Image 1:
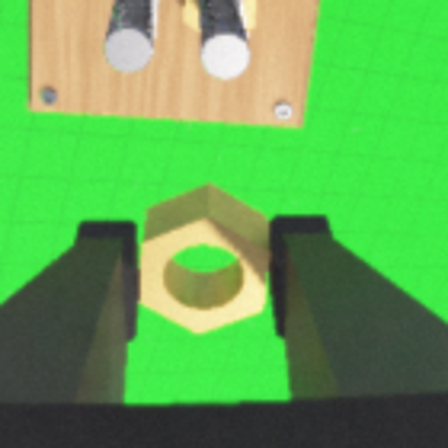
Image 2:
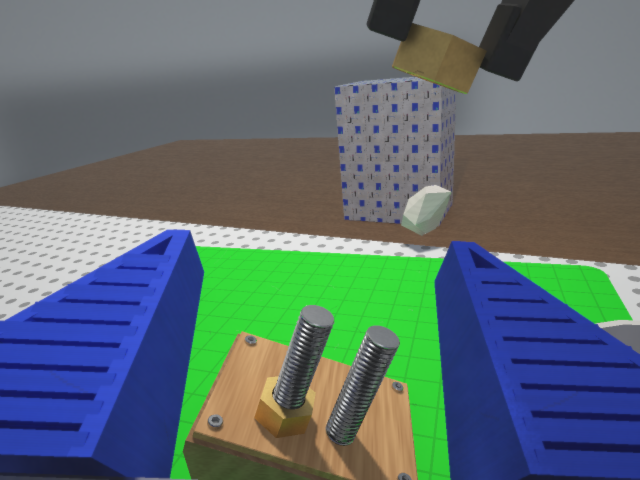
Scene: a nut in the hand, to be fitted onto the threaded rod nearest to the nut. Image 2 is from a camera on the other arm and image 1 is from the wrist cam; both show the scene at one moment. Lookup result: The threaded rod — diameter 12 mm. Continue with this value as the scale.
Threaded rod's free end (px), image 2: (318, 314)
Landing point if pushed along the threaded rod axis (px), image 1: (199, 58)
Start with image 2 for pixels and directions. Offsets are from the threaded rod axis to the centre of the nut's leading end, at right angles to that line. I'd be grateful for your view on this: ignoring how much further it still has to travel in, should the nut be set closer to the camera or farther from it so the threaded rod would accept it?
closer
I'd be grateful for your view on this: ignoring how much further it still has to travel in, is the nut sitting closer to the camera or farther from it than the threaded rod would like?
farther
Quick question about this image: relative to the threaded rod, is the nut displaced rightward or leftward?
It's displaced rightward.
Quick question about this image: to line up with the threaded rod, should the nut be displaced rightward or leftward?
It should be displaced leftward.
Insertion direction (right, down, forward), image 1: [0.00, -0.51, 0.86]
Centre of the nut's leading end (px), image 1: (204, 240)
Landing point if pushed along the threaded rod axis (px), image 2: (335, 318)
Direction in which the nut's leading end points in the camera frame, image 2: [-0.32, 0.86, 0.40]
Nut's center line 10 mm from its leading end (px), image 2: (444, 39)
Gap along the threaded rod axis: 77.0 mm
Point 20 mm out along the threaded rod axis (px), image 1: (228, 91)
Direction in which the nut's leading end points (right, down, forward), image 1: [0.02, -0.52, 0.85]
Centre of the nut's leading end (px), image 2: (427, 80)
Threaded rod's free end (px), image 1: (225, 56)
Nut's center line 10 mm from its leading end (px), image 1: (203, 277)
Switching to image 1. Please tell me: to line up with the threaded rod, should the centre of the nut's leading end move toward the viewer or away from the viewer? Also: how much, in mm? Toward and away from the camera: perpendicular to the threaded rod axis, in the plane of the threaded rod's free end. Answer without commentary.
0.0 mm
